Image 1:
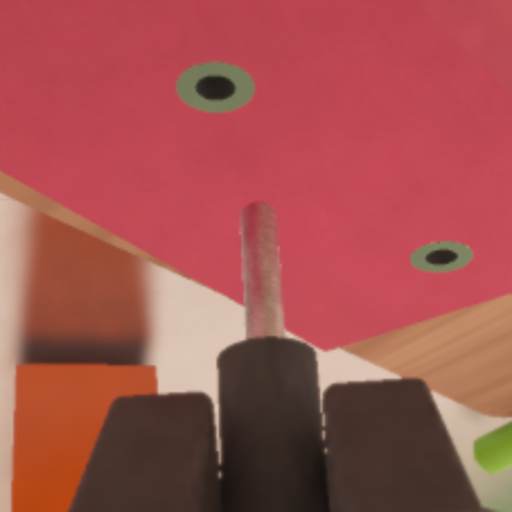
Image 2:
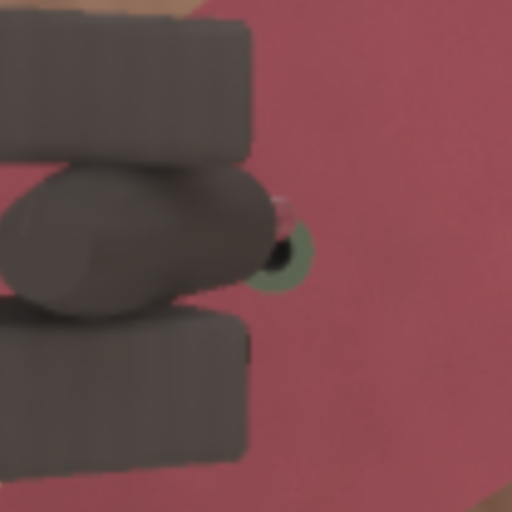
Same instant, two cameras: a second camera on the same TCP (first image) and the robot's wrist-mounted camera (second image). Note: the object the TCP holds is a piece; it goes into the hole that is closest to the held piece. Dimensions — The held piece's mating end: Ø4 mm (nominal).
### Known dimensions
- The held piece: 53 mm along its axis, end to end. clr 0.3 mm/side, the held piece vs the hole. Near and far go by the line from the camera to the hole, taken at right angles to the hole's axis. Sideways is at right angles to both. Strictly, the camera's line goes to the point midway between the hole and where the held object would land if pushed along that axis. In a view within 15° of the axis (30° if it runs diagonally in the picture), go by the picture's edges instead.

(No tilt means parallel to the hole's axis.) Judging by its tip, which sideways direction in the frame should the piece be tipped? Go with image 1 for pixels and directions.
Right
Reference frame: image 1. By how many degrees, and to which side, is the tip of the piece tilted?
3.0° to the left
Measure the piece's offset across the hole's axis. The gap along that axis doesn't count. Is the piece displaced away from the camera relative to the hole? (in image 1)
Yes
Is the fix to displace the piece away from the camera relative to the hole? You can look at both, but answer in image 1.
No
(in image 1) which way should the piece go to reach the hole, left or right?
left
